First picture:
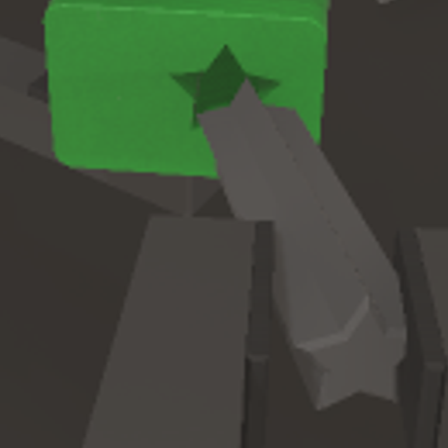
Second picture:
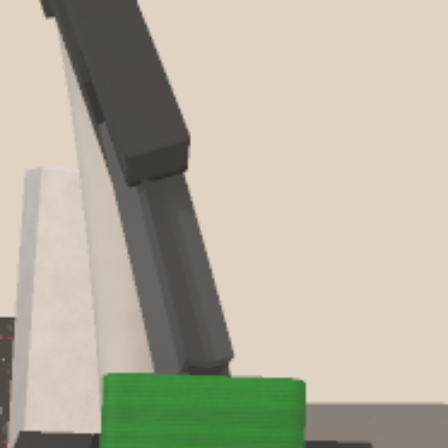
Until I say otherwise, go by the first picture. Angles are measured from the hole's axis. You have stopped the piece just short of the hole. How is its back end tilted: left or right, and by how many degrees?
Right, 14°

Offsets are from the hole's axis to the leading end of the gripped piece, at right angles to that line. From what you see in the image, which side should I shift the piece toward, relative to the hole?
The left

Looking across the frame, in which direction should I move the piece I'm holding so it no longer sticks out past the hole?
To the left.

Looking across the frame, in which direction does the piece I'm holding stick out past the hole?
To the right.

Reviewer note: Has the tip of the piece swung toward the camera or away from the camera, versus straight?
The tip has swung 15° away from the camera.

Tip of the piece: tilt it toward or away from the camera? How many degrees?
Toward, 15°

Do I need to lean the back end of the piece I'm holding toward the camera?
No.

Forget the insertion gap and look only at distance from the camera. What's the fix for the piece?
Move it toward the camera.
